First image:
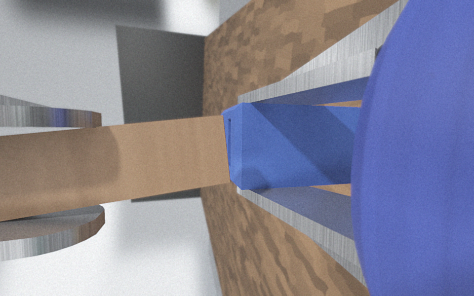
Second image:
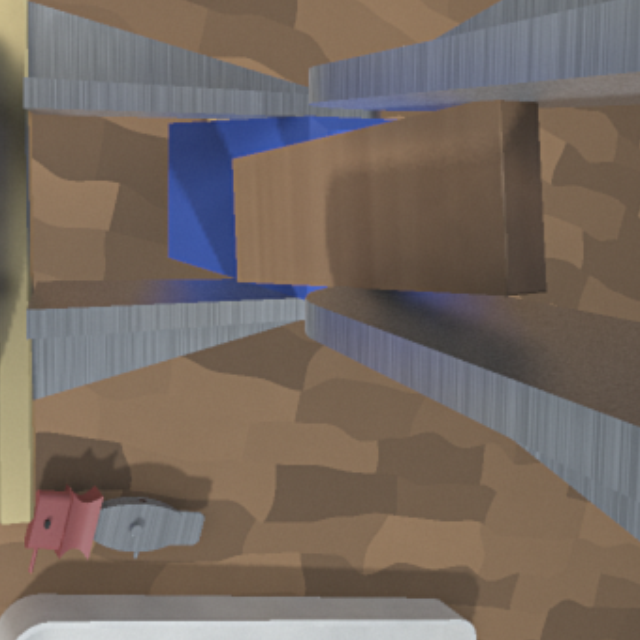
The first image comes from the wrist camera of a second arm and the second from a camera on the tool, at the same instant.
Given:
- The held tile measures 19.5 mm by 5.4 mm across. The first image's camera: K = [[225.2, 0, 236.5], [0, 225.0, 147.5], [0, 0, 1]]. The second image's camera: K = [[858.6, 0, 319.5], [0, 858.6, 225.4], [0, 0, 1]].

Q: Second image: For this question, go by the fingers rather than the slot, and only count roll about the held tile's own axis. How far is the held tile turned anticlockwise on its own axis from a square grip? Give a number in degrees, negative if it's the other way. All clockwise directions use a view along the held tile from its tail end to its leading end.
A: 0
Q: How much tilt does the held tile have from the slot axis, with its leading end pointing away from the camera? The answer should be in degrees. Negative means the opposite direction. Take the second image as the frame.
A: 1
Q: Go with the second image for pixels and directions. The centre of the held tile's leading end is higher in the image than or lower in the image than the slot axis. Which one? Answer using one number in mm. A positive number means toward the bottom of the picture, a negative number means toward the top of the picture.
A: 4.1
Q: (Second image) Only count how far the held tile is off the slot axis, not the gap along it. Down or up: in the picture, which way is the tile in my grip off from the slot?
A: down
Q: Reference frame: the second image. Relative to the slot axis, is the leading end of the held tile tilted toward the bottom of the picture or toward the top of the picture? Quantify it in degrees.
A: down, 7 deg
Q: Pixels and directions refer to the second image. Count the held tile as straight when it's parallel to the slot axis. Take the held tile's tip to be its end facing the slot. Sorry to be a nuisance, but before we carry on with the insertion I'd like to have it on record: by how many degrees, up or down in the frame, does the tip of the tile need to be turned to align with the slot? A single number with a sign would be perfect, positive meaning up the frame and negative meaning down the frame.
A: +7°
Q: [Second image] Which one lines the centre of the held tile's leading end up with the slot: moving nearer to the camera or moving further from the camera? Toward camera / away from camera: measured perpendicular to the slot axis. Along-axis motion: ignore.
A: further
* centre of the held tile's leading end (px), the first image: (225, 148)
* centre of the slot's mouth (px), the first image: (228, 142)
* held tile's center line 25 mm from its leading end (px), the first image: (135, 160)
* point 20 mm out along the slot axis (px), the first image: (180, 143)
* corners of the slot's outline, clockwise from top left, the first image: (227, 119), (230, 118), (230, 167), (227, 165)
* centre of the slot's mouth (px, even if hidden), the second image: (372, 213)
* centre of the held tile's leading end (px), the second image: (249, 219)
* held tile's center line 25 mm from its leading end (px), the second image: (330, 212)
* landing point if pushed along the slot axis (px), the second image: (230, 216)
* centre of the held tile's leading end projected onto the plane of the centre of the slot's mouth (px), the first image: (248, 148)
